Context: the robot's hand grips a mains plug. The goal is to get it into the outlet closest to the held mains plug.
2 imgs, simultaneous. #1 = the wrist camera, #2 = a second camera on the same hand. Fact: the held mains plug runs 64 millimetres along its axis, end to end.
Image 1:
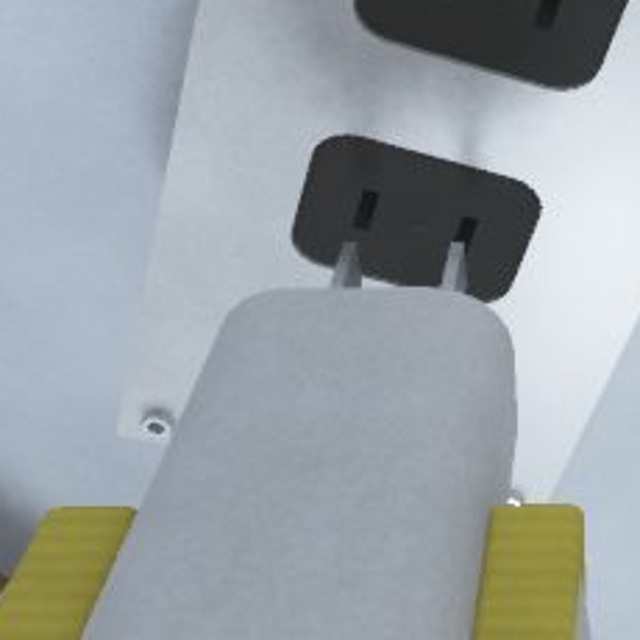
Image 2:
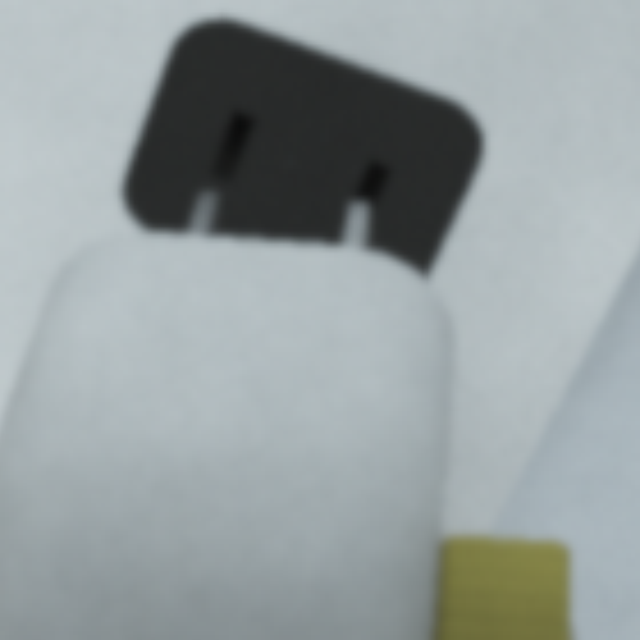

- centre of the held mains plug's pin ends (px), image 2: (285, 225)
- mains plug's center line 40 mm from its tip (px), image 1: (330, 537)
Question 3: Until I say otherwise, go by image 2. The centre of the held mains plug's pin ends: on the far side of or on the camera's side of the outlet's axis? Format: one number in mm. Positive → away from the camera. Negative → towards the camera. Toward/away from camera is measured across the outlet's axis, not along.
1.3
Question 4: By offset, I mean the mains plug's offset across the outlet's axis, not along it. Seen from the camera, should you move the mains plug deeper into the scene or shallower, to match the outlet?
Shallower
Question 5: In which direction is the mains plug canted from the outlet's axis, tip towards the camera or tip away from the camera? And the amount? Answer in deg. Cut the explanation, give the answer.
towards, 7°
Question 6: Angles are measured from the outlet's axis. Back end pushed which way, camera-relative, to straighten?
Toward the camera.
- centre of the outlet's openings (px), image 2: (300, 171)
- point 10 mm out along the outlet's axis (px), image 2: (289, 226)
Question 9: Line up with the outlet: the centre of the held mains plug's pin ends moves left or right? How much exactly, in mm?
right, 0.4 mm
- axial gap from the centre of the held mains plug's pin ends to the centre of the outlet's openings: 7.8 mm
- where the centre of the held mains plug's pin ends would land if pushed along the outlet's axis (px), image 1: (418, 216)
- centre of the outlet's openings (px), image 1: (415, 223)
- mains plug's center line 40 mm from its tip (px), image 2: (212, 563)
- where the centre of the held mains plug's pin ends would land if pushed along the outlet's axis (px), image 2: (293, 183)
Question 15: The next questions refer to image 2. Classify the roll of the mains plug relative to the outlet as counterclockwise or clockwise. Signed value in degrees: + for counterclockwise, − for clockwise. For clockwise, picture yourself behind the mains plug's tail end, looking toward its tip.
19
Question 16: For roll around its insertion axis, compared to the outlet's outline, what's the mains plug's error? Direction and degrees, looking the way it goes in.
Counterclockwise 19°
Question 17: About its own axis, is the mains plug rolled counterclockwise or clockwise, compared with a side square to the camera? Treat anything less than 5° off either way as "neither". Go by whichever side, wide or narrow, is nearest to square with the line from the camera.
counterclockwise
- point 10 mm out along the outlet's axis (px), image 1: (399, 281)
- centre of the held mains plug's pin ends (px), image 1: (406, 261)
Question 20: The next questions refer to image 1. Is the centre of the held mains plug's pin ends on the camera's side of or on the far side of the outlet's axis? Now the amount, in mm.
camera's side, 1.3 mm
